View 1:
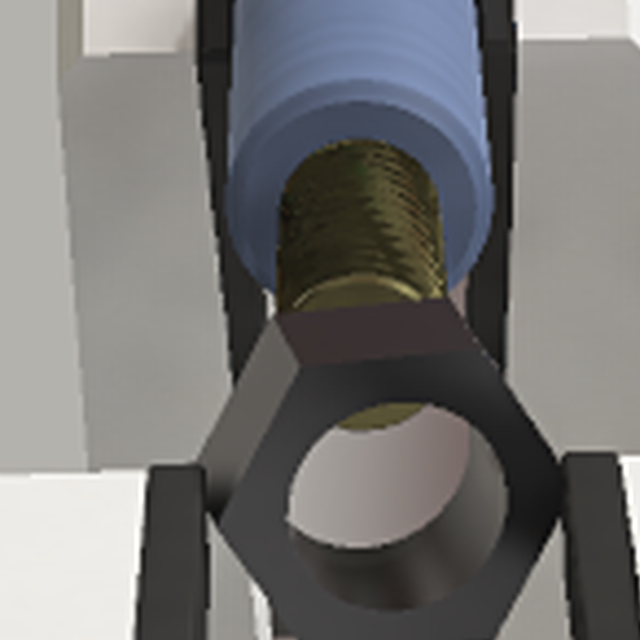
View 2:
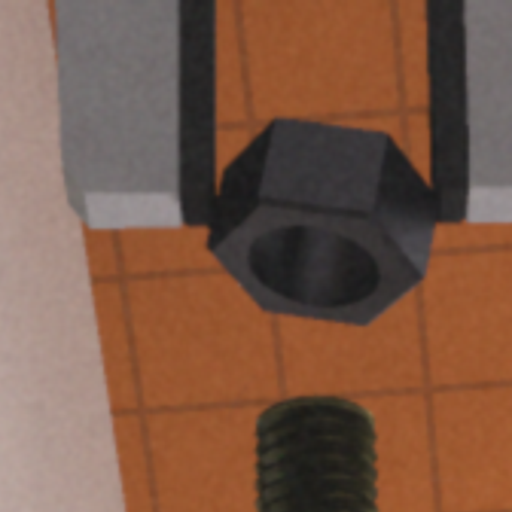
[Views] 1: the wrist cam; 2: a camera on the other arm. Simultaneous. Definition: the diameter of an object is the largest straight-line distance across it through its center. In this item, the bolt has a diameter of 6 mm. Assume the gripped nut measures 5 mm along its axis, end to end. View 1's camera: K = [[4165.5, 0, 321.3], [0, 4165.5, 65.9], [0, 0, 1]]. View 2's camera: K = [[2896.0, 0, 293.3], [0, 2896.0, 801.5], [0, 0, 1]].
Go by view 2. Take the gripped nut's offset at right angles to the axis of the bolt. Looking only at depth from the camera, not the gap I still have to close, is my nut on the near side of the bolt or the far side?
It's on the far side.
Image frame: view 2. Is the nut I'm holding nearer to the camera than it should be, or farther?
It's farther than it should be.
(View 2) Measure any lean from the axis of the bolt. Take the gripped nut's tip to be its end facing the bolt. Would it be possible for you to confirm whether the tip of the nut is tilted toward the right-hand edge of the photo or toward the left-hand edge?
It is tilted toward the left-hand edge.
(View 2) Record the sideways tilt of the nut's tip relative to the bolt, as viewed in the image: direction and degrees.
Left, 11°
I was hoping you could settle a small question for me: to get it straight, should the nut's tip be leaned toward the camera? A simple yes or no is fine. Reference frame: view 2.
No
